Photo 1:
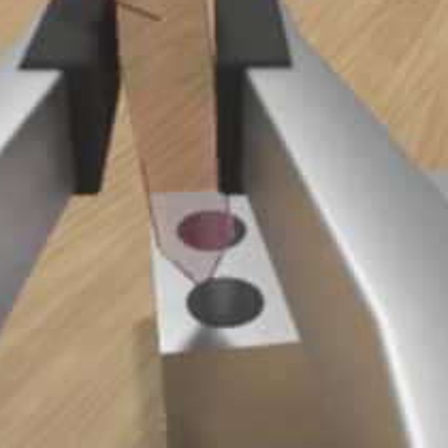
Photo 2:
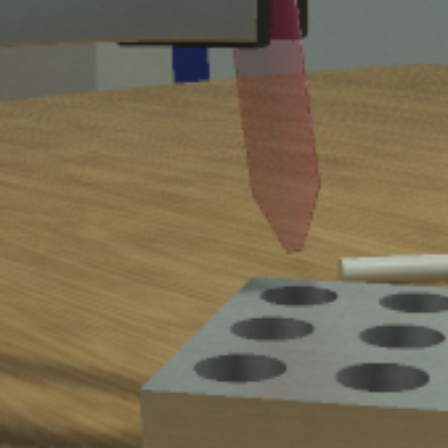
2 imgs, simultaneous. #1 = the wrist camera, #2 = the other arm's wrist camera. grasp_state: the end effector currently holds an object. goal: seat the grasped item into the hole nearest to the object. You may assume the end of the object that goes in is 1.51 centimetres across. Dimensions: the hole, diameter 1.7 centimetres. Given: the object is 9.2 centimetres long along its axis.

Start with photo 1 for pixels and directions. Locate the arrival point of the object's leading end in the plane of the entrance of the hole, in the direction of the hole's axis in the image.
(201, 310)
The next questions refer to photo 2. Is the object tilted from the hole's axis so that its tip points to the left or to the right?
right
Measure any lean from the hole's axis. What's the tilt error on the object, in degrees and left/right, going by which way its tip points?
8° right
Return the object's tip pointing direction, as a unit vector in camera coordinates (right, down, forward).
[0.13, 0.98, 0.17]
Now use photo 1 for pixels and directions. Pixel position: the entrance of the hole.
(225, 301)
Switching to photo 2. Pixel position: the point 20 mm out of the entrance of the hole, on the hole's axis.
(299, 205)
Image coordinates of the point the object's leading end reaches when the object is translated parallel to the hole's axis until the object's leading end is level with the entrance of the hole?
(294, 289)
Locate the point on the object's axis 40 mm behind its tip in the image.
(270, 70)
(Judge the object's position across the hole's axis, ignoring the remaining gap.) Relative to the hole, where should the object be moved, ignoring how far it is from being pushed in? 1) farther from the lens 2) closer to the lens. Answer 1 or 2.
2
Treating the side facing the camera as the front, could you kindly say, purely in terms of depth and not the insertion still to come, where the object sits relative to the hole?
Behind it
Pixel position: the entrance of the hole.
(299, 295)
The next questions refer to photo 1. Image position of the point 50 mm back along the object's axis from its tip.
(170, 83)
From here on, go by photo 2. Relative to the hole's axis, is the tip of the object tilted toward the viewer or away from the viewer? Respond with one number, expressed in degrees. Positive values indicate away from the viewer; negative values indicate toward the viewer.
-8
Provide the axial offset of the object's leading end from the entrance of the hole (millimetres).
8.6 mm
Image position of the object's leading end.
(294, 251)
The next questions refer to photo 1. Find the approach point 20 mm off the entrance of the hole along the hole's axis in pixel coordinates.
(225, 227)
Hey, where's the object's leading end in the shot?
(201, 279)
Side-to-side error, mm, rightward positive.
-4.9 mm
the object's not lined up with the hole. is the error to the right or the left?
to the left
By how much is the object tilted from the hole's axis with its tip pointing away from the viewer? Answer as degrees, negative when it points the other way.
+10
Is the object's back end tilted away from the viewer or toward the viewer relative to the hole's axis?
toward
